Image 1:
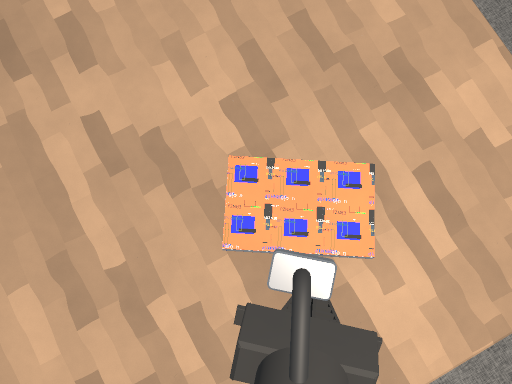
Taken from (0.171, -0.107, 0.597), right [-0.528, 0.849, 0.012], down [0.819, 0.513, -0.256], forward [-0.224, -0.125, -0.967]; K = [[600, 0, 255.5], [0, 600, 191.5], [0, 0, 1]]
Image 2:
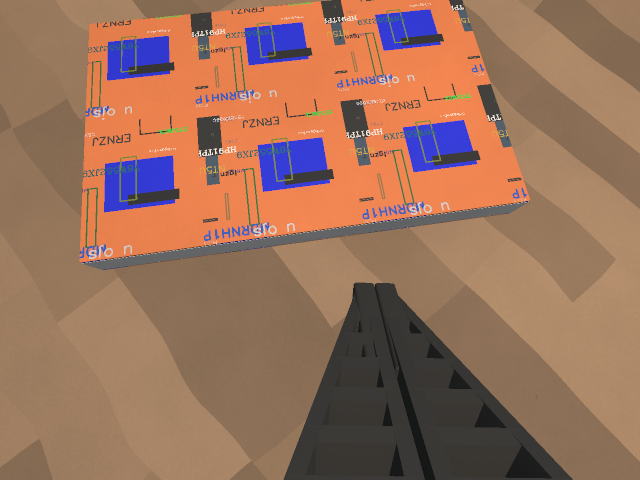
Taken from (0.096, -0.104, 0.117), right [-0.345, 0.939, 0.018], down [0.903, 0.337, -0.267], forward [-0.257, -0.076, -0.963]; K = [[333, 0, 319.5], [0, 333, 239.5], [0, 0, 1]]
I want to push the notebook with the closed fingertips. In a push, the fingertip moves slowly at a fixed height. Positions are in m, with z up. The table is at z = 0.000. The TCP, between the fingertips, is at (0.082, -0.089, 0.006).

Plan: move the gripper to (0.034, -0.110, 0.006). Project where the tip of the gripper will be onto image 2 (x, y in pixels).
(356, 164)

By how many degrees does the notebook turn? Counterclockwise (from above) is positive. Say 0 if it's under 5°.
11
